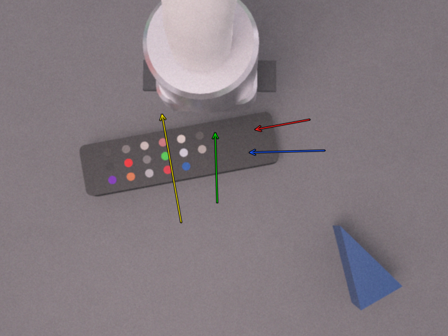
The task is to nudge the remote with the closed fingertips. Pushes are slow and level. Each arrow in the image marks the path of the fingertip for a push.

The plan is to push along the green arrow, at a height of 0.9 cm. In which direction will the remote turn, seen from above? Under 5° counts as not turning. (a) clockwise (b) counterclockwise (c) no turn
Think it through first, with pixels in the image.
The push goes from (217, 202) to (215, 133).
In the image, it goes mostly up.
The center of mass is at (180, 154).
The push's line passes right of the center of mass.
Pushing up, right of the center of mass, turns it counterclockwise.
Answer: b
